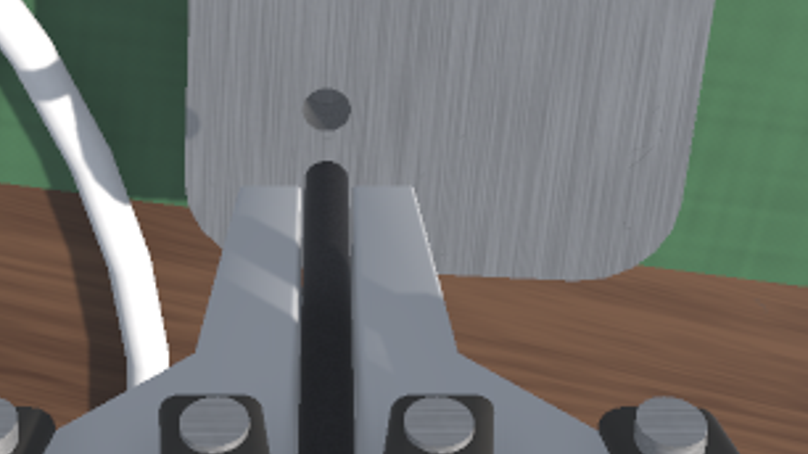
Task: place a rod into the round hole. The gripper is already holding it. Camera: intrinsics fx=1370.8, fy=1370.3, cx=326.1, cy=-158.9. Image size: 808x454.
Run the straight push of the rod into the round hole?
Yes. It's lined up and straight, so guide it straight in.

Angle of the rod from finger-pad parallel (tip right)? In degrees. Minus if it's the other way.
0

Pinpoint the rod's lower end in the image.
[326, 180]

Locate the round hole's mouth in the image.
[326, 109]

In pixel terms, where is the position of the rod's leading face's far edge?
[326, 198]

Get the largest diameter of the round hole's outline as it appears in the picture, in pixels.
48 px

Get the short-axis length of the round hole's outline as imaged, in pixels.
42 px

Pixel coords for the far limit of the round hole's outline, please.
[326, 131]

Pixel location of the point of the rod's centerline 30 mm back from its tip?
[326, 379]

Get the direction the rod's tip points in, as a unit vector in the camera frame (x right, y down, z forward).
[0.00, -0.33, 0.95]

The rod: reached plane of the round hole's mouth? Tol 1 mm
no

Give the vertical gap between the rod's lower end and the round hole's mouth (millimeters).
14.9 mm

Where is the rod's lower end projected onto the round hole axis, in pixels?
[326, 182]
